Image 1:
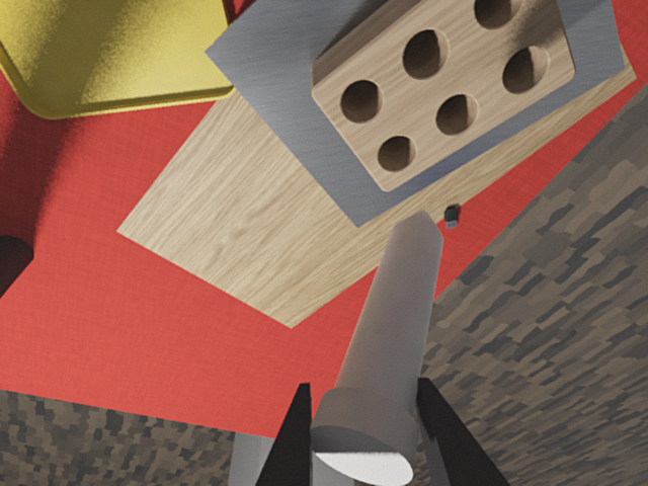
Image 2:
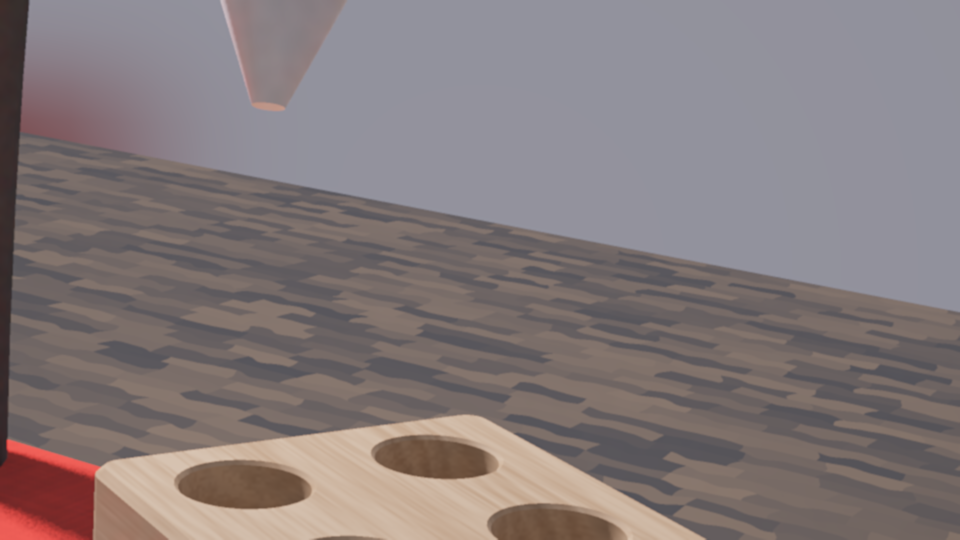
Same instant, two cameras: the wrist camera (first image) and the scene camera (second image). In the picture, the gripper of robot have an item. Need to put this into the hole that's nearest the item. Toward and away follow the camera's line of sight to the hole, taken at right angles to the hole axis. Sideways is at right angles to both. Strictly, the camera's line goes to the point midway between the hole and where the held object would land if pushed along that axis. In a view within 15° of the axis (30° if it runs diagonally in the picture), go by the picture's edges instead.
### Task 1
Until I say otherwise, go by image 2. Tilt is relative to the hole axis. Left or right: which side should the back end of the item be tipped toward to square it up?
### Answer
Left
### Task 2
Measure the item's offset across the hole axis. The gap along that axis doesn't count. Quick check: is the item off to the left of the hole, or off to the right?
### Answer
It's off to the right.
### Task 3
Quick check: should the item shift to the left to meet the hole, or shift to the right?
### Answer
It should shift to the left.
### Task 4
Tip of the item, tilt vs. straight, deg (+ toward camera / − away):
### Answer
21°
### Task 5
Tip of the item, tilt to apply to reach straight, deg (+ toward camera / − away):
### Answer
-21°
